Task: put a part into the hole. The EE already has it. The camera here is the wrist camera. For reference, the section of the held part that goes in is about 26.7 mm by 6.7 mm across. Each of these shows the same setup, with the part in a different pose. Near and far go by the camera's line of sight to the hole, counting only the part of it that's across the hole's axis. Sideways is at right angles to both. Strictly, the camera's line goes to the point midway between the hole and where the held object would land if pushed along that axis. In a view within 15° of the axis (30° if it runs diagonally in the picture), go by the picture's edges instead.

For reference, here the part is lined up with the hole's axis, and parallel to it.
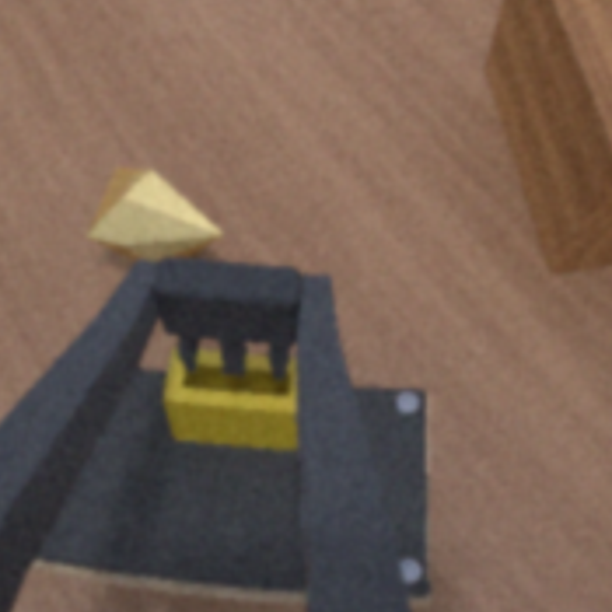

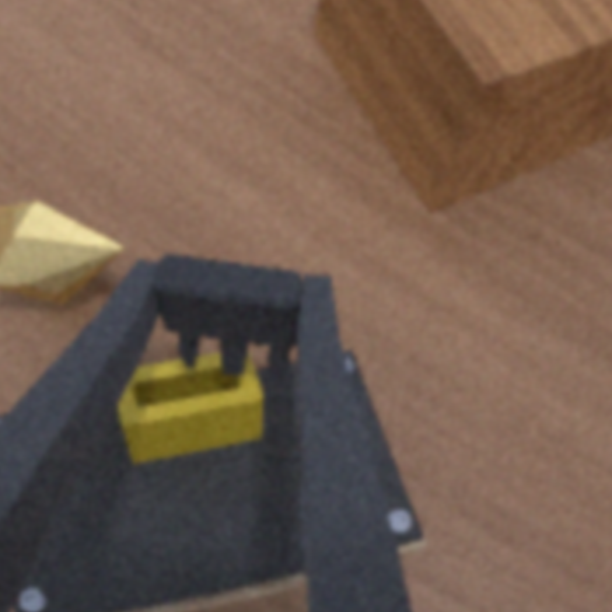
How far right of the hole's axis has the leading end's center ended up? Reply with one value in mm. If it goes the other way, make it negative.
12
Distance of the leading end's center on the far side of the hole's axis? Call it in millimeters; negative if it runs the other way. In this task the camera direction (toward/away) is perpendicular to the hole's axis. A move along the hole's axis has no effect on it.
1
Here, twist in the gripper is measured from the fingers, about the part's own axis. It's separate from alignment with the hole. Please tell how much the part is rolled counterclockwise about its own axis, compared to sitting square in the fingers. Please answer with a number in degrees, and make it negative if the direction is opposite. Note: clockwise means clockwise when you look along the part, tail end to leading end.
-4

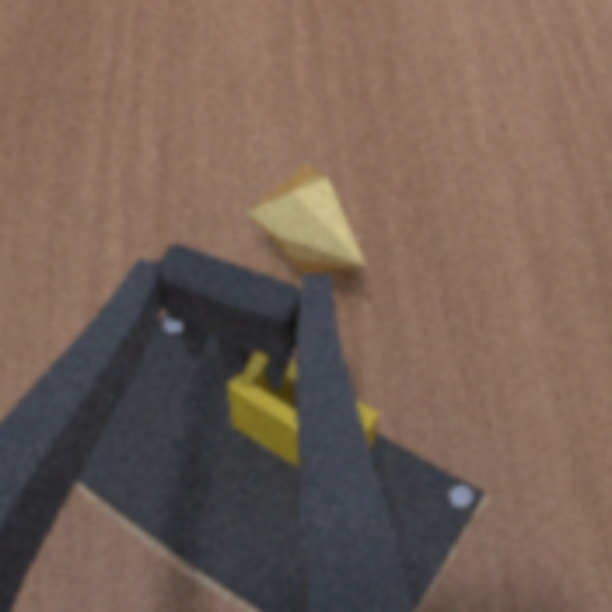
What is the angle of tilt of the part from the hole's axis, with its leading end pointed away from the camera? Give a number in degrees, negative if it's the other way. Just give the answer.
1
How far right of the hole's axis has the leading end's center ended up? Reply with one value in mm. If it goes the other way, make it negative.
-16
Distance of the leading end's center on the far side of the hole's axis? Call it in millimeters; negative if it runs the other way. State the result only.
5
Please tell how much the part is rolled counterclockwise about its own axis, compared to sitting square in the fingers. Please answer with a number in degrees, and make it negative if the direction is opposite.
-18

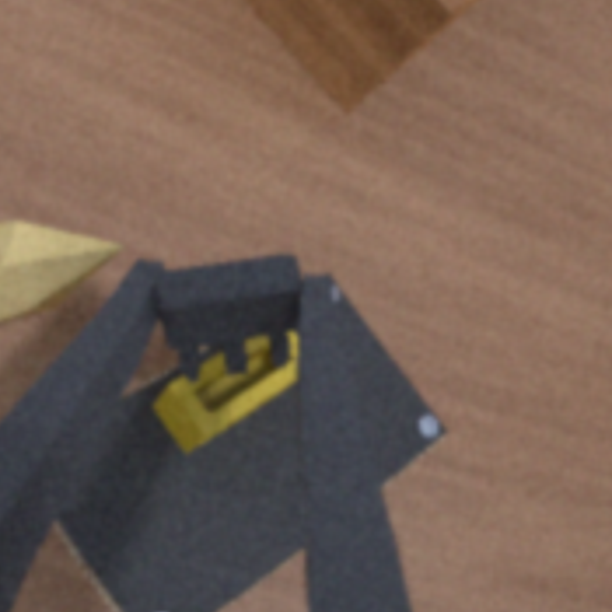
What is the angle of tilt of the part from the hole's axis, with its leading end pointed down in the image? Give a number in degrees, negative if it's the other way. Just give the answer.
11
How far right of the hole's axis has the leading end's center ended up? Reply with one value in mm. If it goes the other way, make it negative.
-4
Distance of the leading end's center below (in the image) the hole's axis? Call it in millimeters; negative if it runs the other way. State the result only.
-1
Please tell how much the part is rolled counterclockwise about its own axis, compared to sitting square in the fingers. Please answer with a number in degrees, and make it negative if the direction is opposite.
16

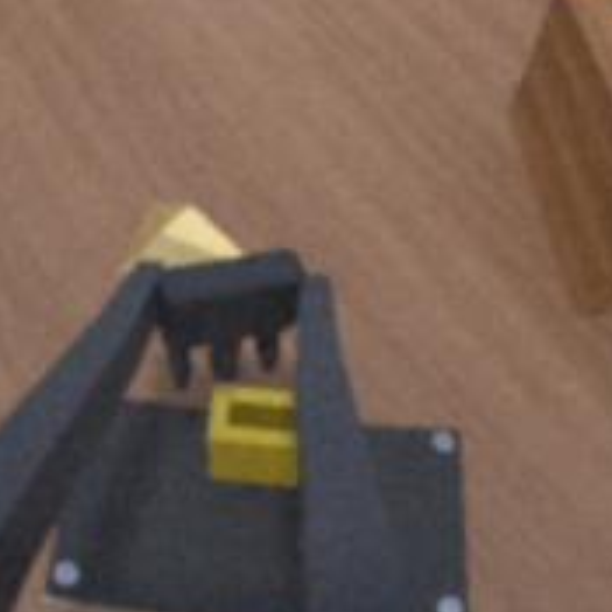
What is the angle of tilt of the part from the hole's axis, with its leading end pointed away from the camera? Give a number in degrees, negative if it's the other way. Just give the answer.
-3
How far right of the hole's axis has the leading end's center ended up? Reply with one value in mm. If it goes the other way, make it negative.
-15
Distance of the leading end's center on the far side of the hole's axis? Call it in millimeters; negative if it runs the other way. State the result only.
5
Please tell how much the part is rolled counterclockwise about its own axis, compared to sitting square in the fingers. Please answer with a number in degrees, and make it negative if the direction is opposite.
23

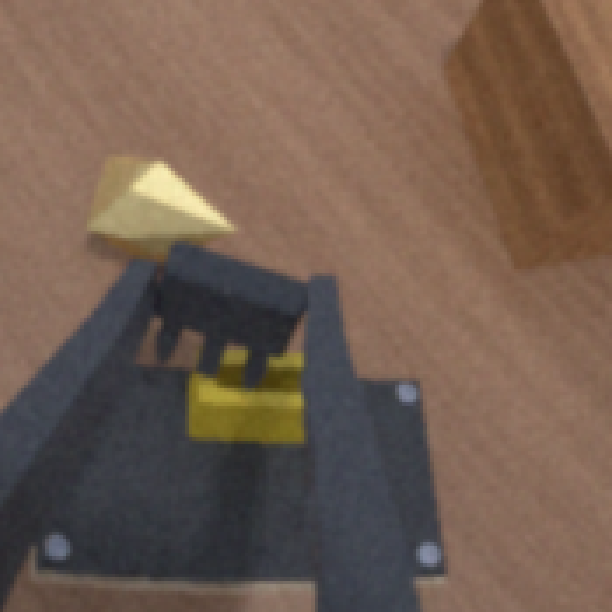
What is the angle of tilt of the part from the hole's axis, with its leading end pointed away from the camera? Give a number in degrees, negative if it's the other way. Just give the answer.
-5
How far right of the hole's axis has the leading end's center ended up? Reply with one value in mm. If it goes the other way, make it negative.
-15
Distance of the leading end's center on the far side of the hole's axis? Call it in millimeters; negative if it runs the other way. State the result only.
-7
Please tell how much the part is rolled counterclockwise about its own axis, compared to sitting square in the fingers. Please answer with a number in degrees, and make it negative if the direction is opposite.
-7

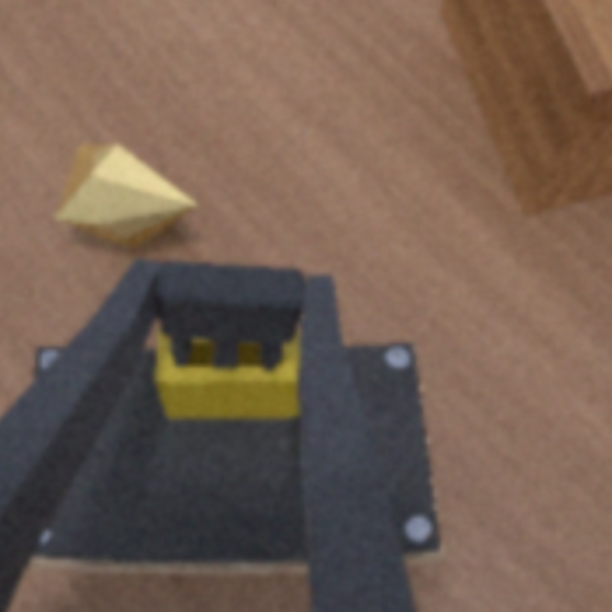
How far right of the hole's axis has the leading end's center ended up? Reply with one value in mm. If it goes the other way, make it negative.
-1
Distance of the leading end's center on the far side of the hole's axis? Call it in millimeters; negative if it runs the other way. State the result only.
-2
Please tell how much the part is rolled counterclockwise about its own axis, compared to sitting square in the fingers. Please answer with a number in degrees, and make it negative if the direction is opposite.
5

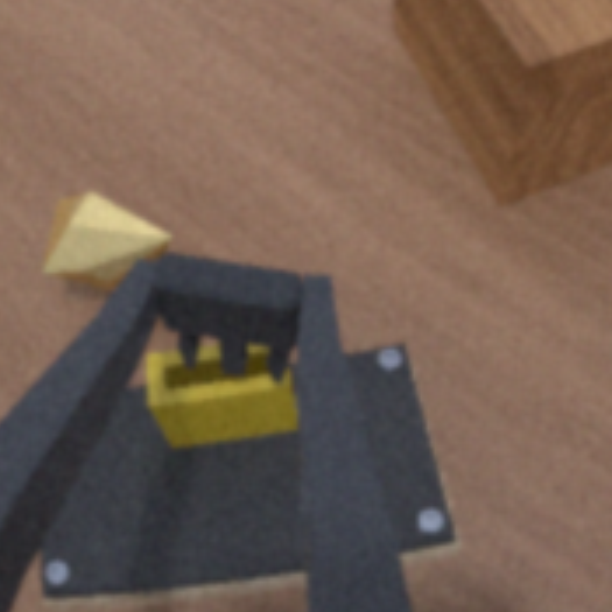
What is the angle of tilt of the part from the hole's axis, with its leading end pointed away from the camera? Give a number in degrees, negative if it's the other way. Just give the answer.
4
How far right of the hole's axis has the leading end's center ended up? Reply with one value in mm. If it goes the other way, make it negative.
5
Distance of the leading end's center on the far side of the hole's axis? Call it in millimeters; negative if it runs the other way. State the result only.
-4
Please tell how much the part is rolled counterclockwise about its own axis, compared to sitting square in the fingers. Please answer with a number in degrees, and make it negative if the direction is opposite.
-5
